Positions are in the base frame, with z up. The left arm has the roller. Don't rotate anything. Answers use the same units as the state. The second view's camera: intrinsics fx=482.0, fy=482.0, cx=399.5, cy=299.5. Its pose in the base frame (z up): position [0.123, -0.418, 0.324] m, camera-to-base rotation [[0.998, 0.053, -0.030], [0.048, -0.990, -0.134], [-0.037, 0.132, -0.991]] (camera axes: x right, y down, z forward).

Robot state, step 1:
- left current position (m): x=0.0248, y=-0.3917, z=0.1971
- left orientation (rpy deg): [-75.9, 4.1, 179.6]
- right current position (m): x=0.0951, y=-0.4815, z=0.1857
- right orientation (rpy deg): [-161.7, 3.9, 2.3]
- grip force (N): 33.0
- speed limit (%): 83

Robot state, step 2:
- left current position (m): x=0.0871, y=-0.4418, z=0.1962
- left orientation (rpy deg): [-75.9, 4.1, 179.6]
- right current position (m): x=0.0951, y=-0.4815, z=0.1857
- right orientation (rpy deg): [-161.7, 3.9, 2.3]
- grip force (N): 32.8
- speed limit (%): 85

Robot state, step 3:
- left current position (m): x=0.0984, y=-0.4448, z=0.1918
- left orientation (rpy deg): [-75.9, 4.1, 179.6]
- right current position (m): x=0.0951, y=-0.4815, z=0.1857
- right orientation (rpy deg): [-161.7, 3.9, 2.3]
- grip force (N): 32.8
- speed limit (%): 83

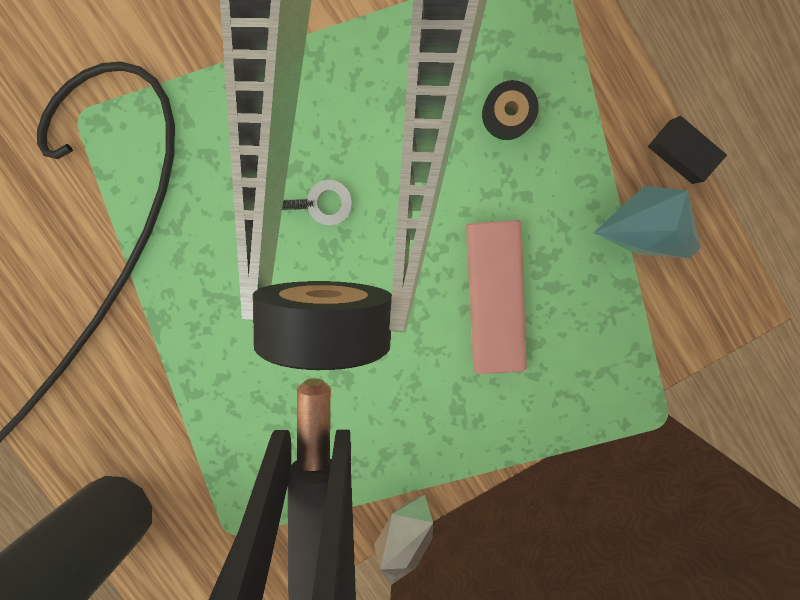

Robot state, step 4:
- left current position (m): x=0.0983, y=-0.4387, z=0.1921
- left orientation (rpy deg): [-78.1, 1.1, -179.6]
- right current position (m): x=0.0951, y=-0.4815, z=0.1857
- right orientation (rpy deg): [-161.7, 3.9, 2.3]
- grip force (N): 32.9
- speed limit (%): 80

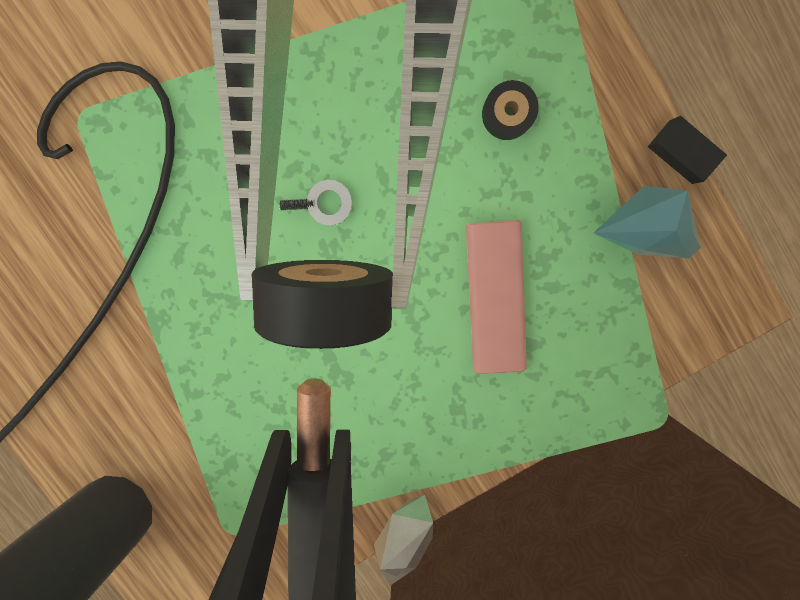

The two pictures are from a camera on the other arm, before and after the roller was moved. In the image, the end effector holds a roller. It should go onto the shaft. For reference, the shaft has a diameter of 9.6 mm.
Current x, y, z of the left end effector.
x=0.0983, y=-0.4387, z=0.1921
